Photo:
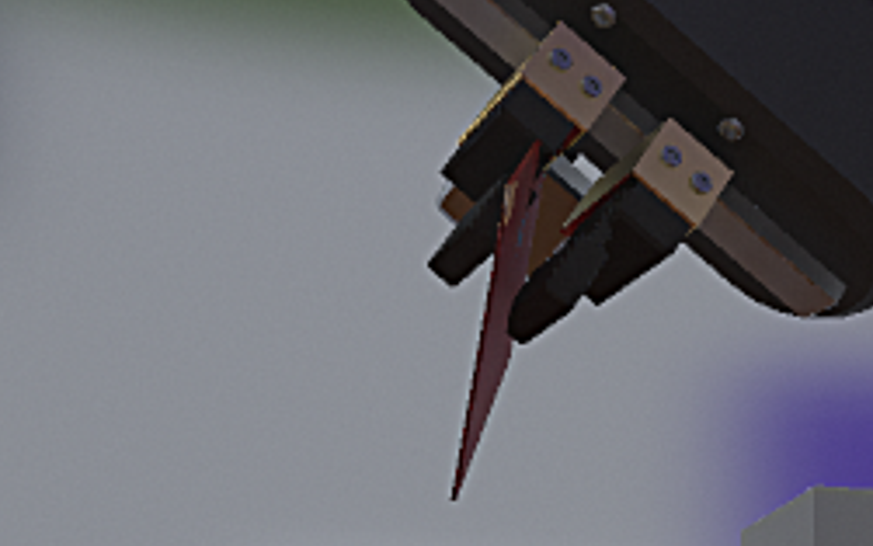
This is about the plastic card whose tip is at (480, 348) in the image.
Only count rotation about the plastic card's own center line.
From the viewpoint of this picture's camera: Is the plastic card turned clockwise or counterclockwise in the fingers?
counterclockwise
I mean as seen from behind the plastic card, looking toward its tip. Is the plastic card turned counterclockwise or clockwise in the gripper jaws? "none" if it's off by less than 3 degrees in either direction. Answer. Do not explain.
clockwise
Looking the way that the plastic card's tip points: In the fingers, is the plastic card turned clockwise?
yes
